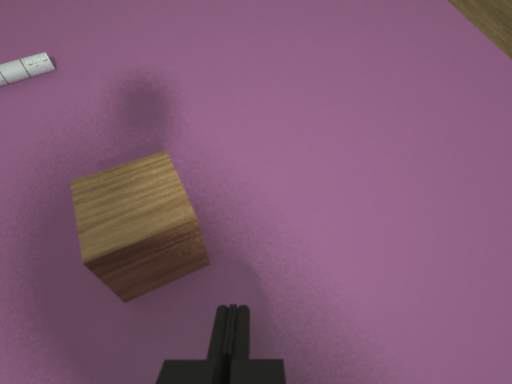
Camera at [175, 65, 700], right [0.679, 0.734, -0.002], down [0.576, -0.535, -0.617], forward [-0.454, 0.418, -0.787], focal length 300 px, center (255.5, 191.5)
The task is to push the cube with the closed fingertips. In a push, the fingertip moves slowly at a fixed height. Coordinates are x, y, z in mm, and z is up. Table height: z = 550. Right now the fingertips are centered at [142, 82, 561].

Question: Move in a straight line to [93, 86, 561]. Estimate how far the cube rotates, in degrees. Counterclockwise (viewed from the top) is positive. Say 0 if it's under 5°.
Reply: 14

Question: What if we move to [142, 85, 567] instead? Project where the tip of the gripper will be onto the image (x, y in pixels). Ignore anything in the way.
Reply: [239, 314]

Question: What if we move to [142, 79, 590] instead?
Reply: [222, 308]

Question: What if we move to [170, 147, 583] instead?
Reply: [389, 251]

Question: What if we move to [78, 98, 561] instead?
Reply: [181, 213]
